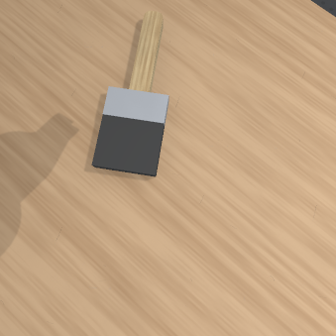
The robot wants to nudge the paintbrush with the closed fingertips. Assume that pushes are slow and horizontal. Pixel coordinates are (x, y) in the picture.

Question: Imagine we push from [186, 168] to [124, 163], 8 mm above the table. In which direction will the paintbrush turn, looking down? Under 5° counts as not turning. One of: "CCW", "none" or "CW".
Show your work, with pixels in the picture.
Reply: In the picture, it goes mostly left.
The center of mass is at [137, 103].
The push's line passes below the center of mass.
Pushing left, below the center of mass, turns it clockwise.
Answer: CW
